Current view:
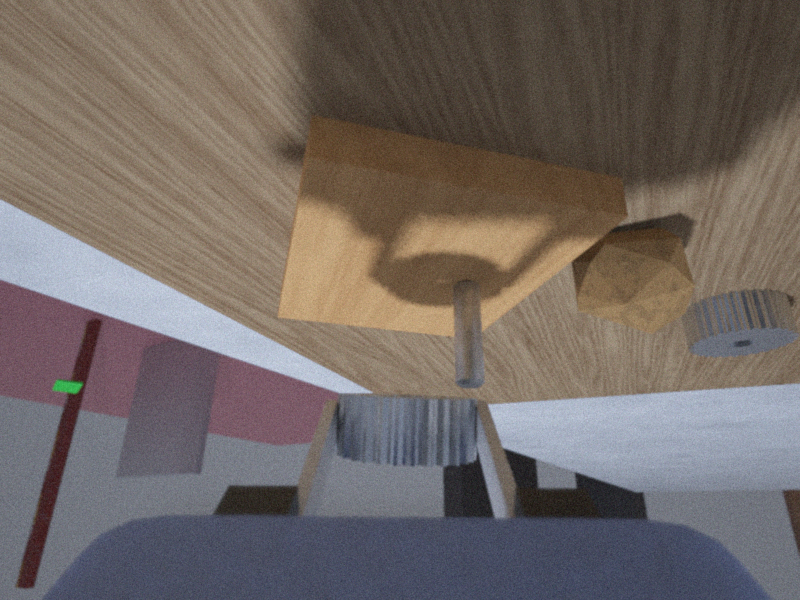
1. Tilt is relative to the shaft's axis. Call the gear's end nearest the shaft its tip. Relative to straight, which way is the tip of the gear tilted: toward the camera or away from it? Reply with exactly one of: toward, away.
toward

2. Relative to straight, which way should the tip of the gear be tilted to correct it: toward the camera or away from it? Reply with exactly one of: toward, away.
away

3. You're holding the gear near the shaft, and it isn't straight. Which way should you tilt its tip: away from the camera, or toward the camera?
away

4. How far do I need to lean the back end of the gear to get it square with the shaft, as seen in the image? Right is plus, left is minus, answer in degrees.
2.5°

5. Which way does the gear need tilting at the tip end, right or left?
Left

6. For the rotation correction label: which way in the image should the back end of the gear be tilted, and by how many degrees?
Right, 2.5°

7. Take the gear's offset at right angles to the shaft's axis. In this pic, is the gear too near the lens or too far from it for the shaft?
Too near

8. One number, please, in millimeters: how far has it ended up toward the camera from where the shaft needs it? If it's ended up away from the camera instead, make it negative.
+14.4 mm

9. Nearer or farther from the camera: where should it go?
farther

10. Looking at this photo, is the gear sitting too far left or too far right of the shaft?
It's sitting too far left.

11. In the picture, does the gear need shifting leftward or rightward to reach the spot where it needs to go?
It needs shifting rightward.

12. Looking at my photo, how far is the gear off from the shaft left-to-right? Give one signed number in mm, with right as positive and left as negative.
-19.2 mm
